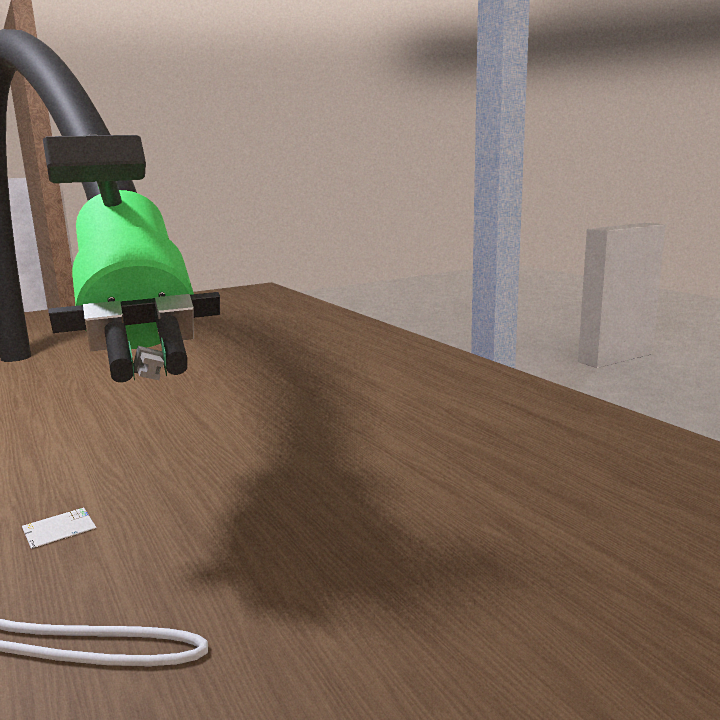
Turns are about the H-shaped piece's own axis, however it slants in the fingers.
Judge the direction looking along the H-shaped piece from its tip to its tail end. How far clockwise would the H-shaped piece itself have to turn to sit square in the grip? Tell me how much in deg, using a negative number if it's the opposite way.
-21
